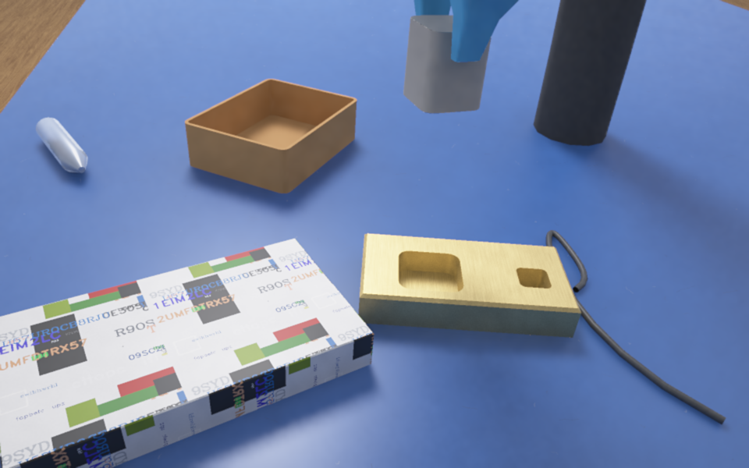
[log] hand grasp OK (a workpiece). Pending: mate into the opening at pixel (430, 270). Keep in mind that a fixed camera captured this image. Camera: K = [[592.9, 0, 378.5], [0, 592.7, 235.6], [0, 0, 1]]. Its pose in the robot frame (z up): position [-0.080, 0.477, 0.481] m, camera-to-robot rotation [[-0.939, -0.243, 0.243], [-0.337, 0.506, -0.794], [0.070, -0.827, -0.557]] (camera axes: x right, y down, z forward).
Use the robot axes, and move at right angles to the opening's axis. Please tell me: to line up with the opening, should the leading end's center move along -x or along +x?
-x
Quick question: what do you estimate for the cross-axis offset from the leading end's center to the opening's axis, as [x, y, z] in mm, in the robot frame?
[-15.8, 40.1, 0.0]
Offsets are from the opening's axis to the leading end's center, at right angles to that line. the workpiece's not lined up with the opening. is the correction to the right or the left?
to the right
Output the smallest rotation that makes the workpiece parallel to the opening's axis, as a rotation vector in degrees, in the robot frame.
[-1, -1, 0]
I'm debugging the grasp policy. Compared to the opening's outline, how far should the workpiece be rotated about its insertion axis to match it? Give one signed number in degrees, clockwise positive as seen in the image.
22°
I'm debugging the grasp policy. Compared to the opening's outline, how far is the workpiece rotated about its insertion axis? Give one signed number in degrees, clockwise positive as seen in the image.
-22°
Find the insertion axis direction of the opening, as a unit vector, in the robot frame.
[0.00, 0.00, -1.00]
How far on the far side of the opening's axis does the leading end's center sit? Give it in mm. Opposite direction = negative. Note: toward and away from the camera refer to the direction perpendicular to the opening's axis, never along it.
+42
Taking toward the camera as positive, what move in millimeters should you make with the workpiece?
42 mm
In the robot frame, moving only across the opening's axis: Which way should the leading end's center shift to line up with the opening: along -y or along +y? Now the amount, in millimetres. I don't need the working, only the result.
+y, 40 mm
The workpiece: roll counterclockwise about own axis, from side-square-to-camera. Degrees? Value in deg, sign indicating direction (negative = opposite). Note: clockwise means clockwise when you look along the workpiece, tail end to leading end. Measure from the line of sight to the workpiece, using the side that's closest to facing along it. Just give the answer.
+28
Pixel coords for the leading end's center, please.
[440, 100]
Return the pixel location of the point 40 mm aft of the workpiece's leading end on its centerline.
[450, 28]
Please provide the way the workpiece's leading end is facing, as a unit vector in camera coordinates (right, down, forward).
[-0.07, 0.84, 0.54]
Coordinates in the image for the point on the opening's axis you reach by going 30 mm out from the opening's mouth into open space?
[436, 228]
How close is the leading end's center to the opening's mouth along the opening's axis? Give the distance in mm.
88 mm
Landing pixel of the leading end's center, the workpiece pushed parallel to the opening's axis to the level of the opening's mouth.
[423, 230]
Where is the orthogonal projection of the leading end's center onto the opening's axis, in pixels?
[450, 132]
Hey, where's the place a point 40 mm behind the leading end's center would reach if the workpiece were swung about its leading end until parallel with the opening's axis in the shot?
[450, 29]
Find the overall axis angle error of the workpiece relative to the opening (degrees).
1°
